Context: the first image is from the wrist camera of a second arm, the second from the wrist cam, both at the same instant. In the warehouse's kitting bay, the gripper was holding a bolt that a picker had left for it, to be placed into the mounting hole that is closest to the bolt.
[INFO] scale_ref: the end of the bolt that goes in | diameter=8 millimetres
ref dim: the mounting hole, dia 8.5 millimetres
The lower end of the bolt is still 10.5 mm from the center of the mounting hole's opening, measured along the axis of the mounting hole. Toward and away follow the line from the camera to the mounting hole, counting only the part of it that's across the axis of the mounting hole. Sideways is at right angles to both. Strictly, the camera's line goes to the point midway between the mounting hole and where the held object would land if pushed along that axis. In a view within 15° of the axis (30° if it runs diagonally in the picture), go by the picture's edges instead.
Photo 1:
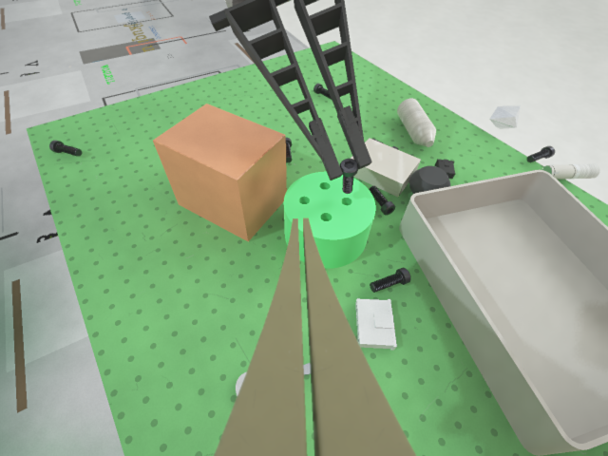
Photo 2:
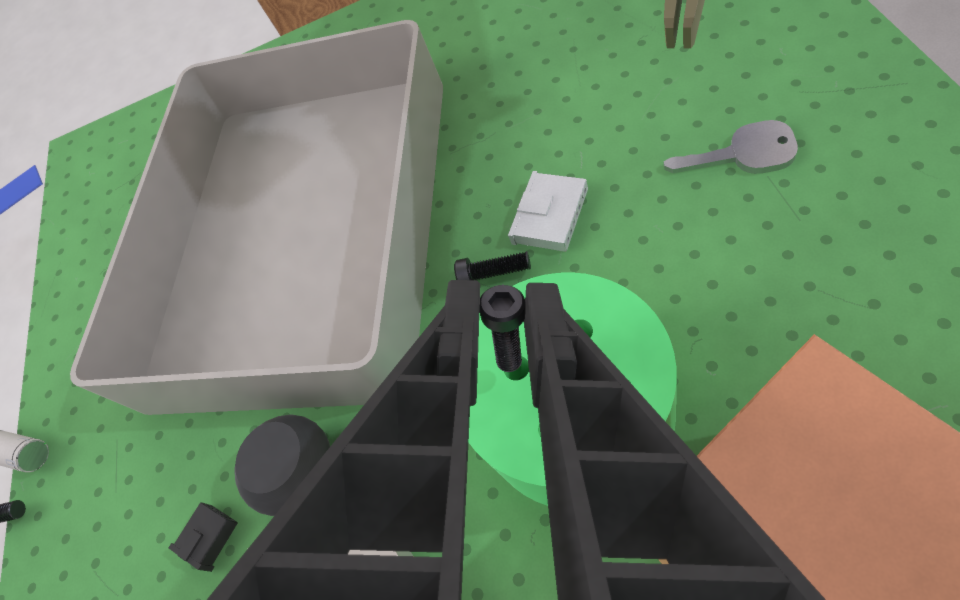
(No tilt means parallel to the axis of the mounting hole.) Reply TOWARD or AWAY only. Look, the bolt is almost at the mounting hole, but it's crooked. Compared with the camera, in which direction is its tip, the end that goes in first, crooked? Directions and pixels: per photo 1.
AWAY

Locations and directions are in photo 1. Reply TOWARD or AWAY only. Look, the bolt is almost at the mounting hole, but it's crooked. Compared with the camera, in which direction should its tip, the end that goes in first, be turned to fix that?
TOWARD

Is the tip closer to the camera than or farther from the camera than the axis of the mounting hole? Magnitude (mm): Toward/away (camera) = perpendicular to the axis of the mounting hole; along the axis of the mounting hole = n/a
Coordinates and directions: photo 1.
Farther, 2 mm

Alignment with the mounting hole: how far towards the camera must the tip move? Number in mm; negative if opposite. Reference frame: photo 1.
2

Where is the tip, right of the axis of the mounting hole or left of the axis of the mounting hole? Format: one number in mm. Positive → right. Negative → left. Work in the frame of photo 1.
-1

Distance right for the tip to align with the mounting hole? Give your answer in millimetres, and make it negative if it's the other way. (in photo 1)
1
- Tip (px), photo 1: (347, 189)
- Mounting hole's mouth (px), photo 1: (346, 201)
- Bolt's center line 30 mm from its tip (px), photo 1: (349, 165)
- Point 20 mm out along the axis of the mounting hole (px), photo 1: (350, 182)
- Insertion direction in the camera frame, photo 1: [-0.03, 0.62, 0.78]
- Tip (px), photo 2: (509, 361)
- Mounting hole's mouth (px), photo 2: (516, 367)
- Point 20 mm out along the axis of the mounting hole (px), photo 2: (501, 342)
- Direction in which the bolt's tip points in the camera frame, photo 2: [0.10, 0.60, 0.79]
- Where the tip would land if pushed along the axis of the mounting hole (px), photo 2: (516, 374)
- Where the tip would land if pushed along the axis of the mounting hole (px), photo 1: (345, 199)

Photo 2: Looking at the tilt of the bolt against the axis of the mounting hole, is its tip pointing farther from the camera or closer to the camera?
Closer

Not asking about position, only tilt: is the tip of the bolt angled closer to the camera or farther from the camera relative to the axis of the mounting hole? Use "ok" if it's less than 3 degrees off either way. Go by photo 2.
Closer

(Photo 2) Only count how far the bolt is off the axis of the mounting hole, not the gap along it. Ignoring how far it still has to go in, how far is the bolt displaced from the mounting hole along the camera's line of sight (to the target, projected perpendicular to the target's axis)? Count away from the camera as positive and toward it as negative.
-2 mm

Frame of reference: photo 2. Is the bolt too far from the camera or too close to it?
Too close to the camera, by 2 mm.

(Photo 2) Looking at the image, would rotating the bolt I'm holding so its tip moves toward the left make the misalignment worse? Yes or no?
Yes
